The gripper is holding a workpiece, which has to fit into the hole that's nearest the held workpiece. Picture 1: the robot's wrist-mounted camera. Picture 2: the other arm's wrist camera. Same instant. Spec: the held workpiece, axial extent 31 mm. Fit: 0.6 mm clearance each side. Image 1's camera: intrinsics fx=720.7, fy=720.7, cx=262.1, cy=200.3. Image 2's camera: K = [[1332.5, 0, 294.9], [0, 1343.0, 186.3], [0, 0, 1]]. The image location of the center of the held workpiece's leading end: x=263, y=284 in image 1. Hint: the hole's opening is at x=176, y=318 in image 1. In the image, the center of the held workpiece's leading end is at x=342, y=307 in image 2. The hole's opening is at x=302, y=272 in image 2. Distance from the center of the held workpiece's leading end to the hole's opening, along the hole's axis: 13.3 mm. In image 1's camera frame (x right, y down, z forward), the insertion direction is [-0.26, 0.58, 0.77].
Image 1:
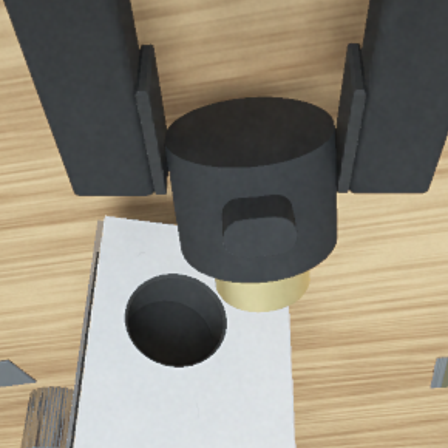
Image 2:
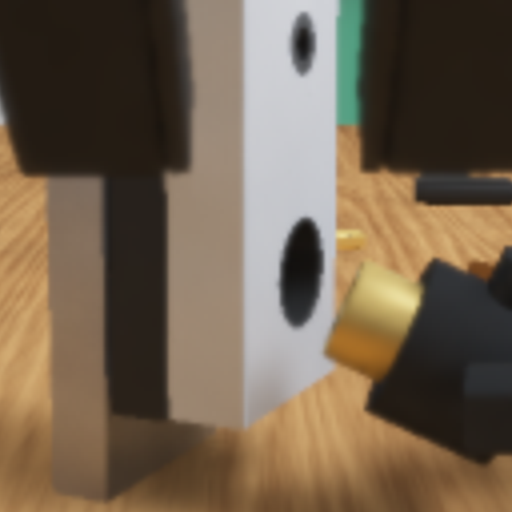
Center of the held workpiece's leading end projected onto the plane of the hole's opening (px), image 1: x=245, y=316
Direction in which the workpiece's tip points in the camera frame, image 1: [0.07, 0.87, 0.49]
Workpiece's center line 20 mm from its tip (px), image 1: x=254, y=189
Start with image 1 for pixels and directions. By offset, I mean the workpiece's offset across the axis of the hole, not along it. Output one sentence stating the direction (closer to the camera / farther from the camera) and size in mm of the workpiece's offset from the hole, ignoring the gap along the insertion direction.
The workpiece is 6.7 mm farther from the camera.
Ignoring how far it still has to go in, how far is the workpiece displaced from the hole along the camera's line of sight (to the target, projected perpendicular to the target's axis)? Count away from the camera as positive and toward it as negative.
+6.7 mm
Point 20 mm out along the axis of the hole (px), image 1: x=196, y=266
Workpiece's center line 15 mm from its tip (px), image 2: x=425, y=345
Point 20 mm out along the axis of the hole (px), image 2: x=408, y=282
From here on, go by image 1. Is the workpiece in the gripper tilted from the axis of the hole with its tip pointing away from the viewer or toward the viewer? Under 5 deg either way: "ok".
Toward
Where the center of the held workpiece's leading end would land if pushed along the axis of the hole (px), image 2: x=269, y=299
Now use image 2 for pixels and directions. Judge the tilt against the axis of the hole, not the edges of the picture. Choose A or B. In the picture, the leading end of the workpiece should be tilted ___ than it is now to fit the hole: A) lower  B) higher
A
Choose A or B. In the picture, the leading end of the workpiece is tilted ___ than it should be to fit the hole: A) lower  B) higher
B
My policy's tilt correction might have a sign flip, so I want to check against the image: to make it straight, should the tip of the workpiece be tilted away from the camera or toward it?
The tip should be tilted away from the camera.
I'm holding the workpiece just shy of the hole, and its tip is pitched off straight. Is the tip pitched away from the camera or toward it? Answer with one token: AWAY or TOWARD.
TOWARD
